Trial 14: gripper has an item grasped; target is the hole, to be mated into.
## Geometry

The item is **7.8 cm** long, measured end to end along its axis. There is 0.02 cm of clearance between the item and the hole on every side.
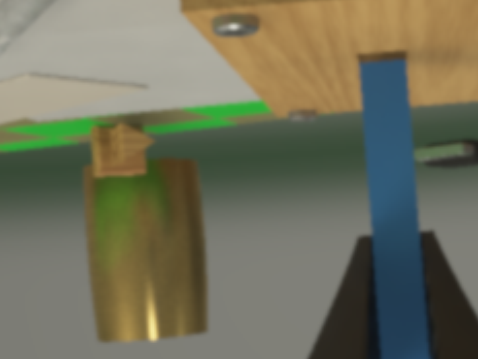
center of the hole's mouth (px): (382, 56)
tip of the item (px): (383, 65)
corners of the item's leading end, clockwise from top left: (358, 63), (406, 59), (406, 67), (360, 71)
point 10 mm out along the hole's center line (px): (387, 122)
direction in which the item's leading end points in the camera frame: [-0.08, -1.00, 0.02]
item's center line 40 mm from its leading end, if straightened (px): (403, 330)
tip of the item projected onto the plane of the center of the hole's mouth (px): (382, 56)
